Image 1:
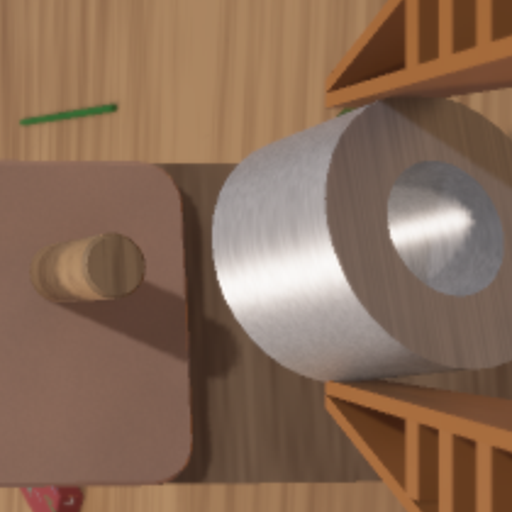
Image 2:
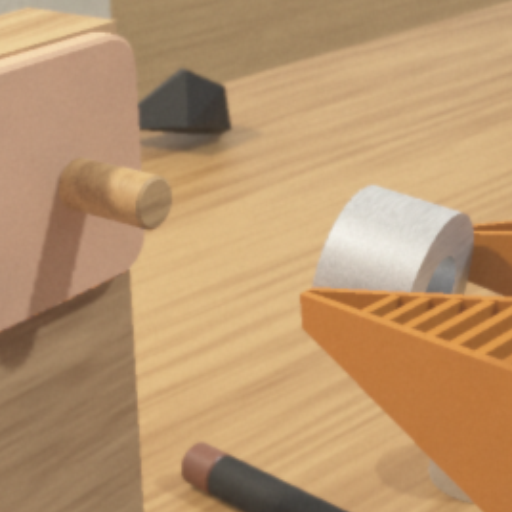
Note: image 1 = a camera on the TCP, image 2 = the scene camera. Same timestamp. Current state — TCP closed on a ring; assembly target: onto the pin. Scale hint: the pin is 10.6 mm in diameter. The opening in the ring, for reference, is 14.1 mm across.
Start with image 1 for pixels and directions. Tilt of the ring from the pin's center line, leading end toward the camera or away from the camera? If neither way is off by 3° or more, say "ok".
Toward
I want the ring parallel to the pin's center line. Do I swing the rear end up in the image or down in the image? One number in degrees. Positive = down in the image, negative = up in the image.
6
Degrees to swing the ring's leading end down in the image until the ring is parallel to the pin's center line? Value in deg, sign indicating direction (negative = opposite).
-6
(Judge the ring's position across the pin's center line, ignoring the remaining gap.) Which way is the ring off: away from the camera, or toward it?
away
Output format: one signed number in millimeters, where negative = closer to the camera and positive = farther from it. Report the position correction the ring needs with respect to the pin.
-1.3
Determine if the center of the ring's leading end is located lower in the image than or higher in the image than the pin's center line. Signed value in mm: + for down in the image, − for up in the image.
2.2
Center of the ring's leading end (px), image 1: (318, 258)
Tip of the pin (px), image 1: (115, 265)
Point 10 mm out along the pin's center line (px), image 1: (148, 261)
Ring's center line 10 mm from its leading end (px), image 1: (394, 240)
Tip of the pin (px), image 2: (156, 203)
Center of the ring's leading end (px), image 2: (349, 266)
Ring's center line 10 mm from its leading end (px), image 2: (403, 285)
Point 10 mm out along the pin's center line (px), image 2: (197, 213)
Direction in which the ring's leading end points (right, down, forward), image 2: [-0.82, -0.28, 0.50]
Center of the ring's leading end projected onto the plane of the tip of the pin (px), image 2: (149, 214)
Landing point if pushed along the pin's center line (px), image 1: (125, 278)
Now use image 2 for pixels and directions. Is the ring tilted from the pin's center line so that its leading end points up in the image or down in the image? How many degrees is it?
4° up
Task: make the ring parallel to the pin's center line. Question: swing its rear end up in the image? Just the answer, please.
Yes
